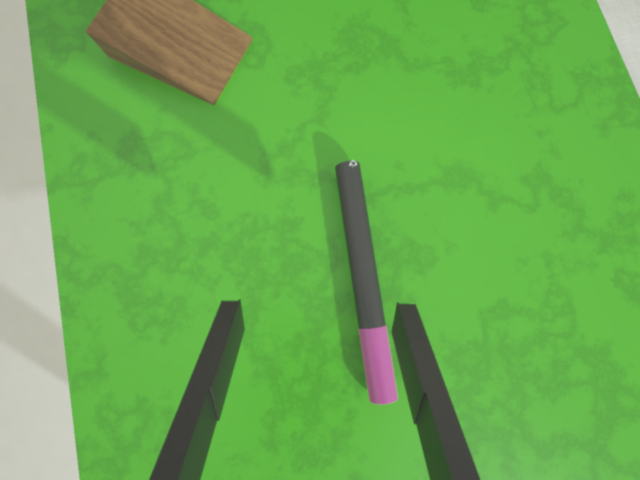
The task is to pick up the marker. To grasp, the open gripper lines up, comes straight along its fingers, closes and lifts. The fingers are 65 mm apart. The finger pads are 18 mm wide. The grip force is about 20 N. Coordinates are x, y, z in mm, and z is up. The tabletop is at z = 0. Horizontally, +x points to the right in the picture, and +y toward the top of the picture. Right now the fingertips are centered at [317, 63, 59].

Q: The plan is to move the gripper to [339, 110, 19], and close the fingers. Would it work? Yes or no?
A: No

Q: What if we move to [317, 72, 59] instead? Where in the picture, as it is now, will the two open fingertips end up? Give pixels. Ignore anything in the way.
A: [243, 293] and [393, 295]

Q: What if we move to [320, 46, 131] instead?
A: [170, 424] and [496, 430]

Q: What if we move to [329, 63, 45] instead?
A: [275, 312] and [411, 314]

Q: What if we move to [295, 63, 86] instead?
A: [160, 320] and [348, 323]
